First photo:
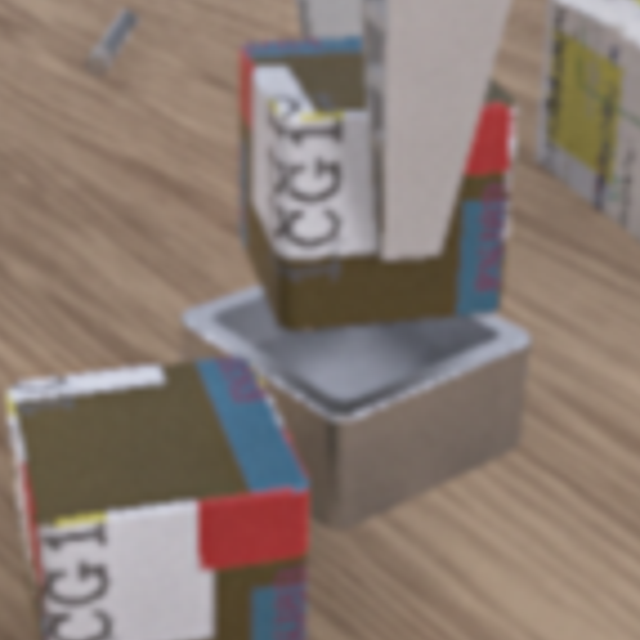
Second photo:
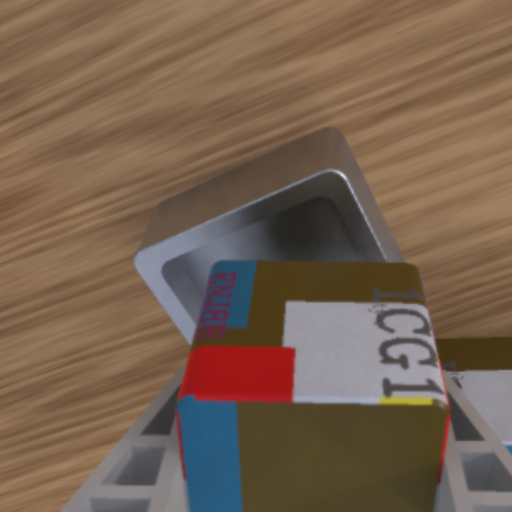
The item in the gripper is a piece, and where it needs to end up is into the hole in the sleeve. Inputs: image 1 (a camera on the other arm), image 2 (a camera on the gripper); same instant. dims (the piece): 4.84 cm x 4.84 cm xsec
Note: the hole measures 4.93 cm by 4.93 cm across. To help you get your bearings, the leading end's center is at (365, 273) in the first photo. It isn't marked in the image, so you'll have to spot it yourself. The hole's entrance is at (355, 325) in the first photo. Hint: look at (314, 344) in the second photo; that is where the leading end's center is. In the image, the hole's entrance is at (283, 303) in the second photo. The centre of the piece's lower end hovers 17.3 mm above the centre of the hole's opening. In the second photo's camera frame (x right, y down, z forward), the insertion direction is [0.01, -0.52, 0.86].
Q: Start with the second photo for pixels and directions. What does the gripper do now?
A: Twist the piece 27° counterclockwise, as seen from its back end. Move the piece 8.2 mm left. Then guide it straight in.
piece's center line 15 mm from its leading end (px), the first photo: (367, 211)
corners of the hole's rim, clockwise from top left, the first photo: (205, 316), (365, 259), (506, 335), (342, 403)
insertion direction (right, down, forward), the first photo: [0.02, 0.85, 0.52]
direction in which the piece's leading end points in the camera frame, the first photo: [0.02, 0.85, 0.52]
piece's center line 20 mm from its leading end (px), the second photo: (313, 399)
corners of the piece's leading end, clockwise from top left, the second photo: (212, 260), (418, 264), (402, 417), (223, 414)
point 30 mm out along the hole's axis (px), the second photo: (277, 377)
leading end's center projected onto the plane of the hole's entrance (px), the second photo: (314, 304)
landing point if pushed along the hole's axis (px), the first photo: (363, 342)
